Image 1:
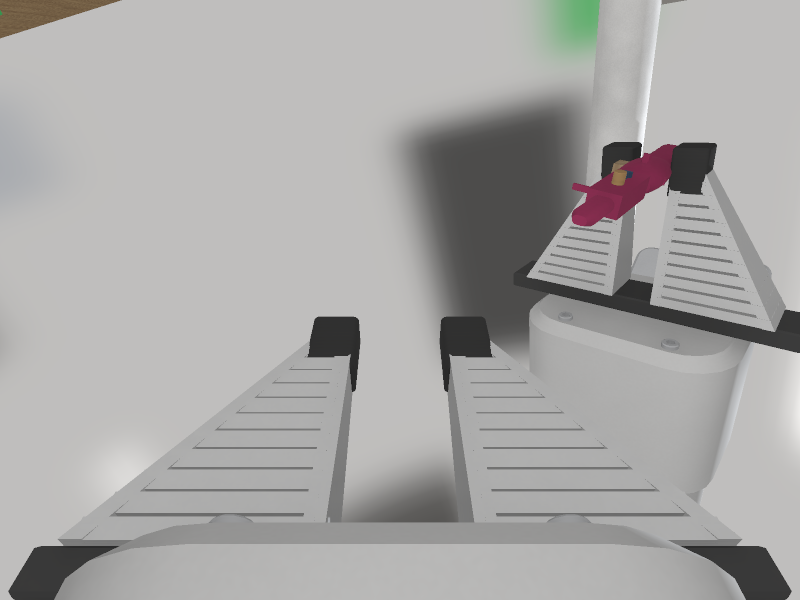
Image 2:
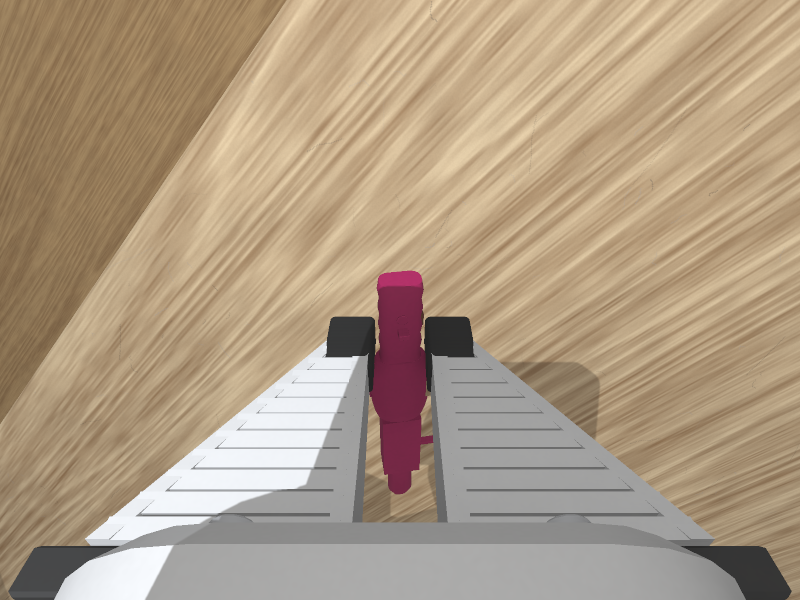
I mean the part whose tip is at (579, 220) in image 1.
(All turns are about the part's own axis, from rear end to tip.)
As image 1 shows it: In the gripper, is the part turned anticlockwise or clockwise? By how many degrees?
10° clockwise
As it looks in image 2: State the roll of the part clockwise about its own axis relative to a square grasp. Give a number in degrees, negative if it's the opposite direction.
-10
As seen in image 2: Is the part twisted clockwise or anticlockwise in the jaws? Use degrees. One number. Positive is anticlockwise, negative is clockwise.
+10
